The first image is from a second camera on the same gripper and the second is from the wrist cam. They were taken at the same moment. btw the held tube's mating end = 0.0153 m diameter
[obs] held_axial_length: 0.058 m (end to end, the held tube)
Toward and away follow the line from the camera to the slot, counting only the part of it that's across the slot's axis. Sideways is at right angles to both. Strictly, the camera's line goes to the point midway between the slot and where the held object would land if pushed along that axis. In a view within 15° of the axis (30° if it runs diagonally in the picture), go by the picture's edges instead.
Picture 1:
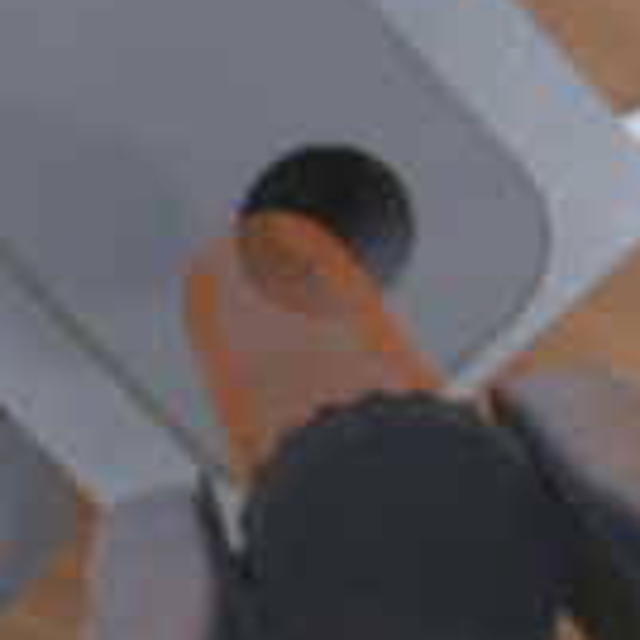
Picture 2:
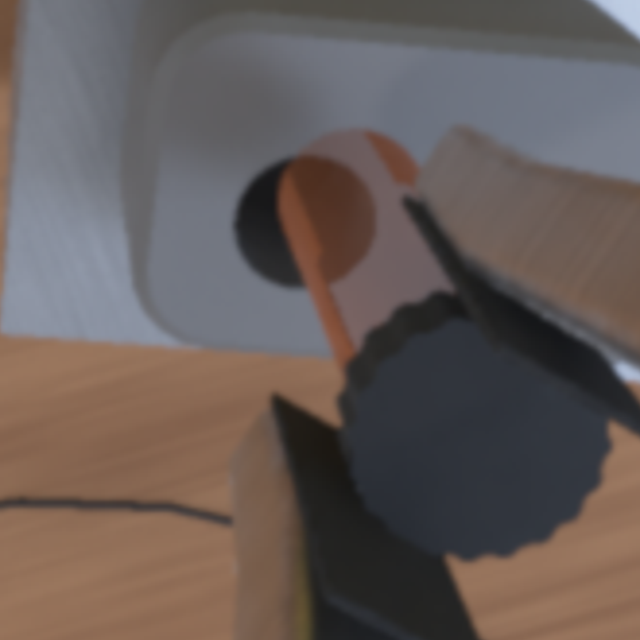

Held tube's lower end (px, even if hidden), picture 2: (350, 196)
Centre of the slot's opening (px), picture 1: (325, 231)
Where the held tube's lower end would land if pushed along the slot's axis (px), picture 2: (333, 161)
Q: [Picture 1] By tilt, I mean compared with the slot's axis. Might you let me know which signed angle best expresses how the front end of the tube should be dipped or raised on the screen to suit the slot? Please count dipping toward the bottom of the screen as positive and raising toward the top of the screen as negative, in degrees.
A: +3°
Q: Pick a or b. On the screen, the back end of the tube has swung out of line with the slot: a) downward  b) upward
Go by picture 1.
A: a
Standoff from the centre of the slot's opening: 10.8 mm
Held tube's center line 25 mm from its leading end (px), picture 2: (394, 279)
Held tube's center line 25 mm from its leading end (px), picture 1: (316, 392)
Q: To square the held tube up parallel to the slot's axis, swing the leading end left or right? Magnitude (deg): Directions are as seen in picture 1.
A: 1 degree left
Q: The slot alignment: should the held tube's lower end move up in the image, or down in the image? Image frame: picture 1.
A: Up
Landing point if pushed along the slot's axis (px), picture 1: (247, 271)
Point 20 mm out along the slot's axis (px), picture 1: (374, 279)
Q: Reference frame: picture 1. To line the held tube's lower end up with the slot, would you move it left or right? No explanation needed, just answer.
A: Right
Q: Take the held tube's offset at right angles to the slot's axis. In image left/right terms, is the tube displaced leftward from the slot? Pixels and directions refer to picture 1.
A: Yes
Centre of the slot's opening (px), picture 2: (305, 223)
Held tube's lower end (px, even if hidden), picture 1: (268, 298)
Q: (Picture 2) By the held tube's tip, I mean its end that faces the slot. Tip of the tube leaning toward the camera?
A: No
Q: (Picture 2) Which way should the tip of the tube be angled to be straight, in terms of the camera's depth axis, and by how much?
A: Toward the camera, 4°
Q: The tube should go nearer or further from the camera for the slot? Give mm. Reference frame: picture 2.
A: Further, 5.4 mm.
